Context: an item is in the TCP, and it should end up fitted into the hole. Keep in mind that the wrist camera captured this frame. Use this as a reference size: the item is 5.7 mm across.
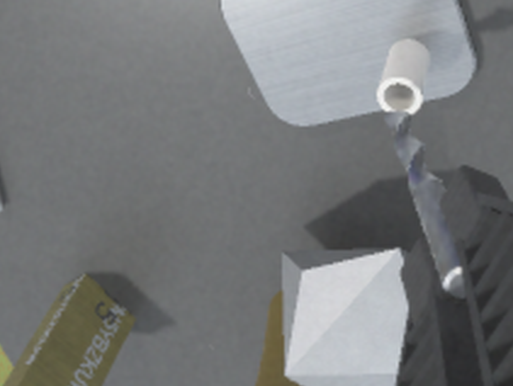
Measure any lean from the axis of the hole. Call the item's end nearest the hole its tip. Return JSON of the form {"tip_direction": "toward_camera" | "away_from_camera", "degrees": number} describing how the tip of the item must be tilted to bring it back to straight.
{"tip_direction": "toward_camera", "degrees": 12}
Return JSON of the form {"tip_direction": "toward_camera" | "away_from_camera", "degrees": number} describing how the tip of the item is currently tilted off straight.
{"tip_direction": "away_from_camera", "degrees": 12}
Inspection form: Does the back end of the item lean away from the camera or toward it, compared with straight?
The back end leans 12° toward the camera.
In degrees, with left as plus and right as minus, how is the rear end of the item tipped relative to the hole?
-15°
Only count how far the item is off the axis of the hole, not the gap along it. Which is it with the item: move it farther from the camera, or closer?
Move it farther from the camera, 2 mm.
